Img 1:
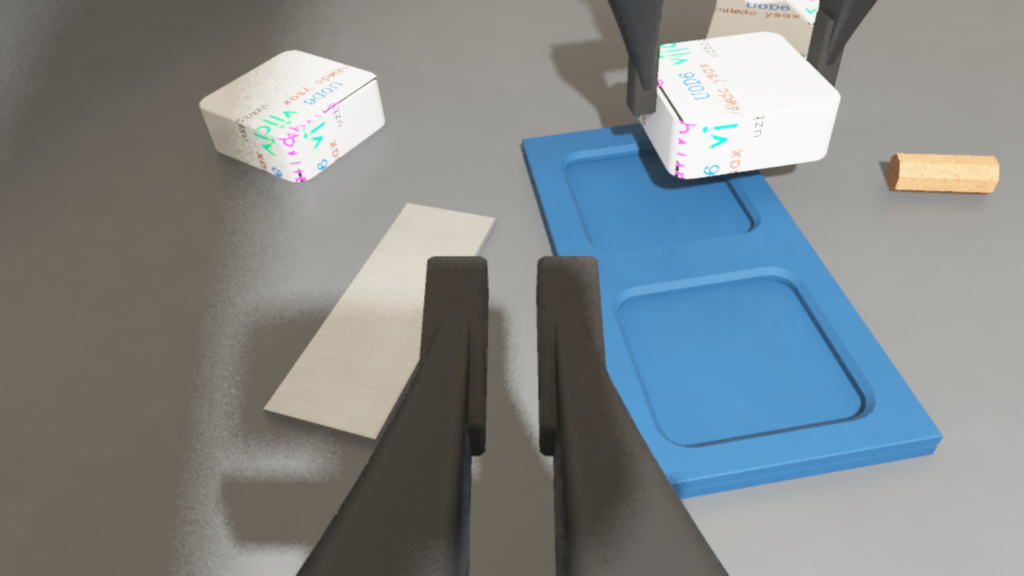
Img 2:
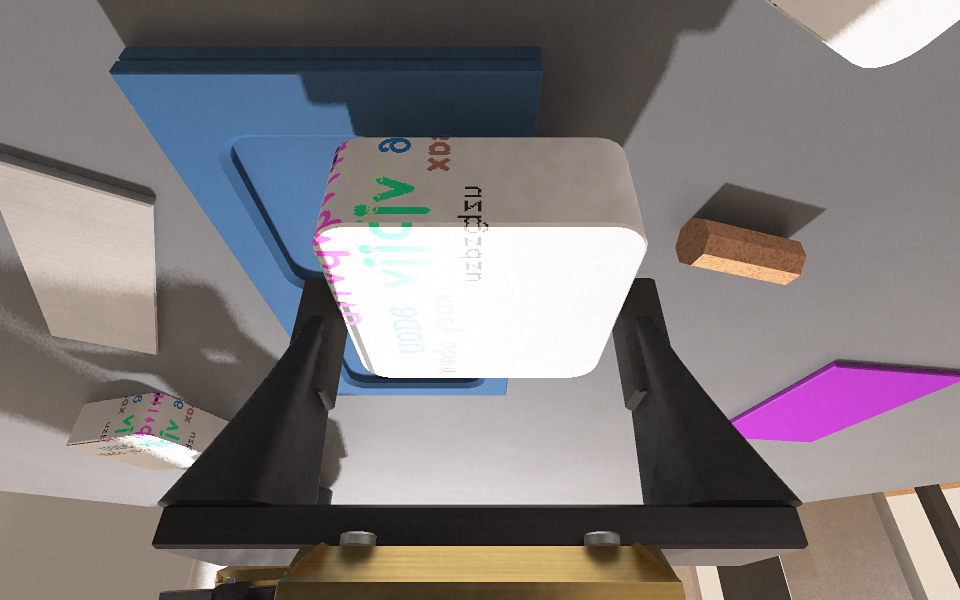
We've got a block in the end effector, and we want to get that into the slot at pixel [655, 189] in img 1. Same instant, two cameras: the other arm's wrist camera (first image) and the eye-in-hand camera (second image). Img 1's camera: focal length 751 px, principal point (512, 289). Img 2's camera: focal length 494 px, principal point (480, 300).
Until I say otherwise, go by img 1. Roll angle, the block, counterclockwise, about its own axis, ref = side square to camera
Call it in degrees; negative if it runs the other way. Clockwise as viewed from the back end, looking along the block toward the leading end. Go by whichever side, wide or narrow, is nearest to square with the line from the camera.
+25
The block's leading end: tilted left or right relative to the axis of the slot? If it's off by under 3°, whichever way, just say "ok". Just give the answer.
ok
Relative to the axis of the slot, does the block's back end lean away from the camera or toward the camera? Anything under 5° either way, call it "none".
none
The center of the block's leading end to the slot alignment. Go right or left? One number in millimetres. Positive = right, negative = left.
-22.0
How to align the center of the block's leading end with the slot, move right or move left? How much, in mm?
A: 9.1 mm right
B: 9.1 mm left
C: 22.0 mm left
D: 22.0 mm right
C
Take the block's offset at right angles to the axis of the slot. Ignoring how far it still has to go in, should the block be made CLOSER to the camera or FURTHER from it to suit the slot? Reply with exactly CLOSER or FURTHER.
CLOSER
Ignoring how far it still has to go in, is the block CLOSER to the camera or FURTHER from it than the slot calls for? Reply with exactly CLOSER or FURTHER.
FURTHER
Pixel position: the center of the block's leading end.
(723, 128)
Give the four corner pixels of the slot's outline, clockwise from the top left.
(562, 156), (704, 136), (762, 226), (597, 251)
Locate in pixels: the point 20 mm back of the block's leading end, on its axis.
(730, 79)
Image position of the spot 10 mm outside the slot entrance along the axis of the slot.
(657, 167)
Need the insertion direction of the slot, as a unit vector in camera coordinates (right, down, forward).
[0.06, 0.72, 0.70]
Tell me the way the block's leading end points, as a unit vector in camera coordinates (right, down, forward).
[0.06, 0.73, 0.68]
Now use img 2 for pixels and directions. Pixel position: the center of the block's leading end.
(480, 238)
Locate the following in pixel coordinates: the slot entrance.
(372, 229)
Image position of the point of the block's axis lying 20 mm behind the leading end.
(480, 309)
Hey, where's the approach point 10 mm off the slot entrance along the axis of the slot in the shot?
(368, 258)
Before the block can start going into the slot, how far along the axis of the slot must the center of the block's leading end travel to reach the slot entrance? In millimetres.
14.0 mm
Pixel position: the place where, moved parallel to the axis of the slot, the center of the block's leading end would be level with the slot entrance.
(479, 195)
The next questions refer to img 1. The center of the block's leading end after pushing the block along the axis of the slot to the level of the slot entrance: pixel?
(718, 159)
